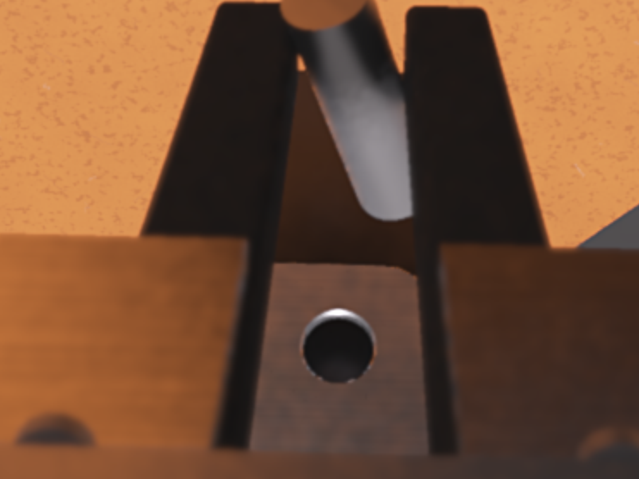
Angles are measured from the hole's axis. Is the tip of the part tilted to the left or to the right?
The tip is tilted to the right.
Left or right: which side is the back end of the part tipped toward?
Left
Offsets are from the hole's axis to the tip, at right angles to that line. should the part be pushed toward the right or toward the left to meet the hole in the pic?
toward the left
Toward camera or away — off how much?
5.9 mm toward the camera.
